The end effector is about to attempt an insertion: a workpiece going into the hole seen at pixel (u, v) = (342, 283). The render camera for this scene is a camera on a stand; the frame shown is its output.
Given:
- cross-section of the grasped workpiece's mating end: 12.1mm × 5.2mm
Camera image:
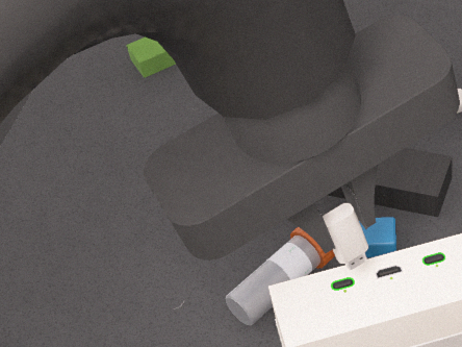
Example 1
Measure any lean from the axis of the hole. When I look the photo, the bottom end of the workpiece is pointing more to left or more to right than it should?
right
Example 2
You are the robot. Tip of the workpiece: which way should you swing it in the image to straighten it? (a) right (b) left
b
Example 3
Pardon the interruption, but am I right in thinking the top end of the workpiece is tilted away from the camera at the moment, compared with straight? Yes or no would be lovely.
No
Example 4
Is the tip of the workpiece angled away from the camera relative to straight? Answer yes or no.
yes
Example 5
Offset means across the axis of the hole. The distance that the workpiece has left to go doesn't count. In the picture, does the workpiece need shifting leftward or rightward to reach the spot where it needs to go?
It needs shifting leftward.
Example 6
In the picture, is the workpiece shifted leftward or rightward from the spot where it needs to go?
It's shifted rightward.
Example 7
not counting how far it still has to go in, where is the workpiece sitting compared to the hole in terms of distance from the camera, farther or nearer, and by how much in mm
nearer, 11.6 mm
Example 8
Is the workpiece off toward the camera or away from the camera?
toward the camera
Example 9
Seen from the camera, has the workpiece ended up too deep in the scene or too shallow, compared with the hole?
Too shallow
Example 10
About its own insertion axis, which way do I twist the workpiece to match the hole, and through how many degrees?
Clockwise, through 14 degrees.
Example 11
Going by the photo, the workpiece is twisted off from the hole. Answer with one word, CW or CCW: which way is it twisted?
CCW
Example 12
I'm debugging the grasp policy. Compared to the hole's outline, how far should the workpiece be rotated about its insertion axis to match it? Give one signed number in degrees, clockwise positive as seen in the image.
14°
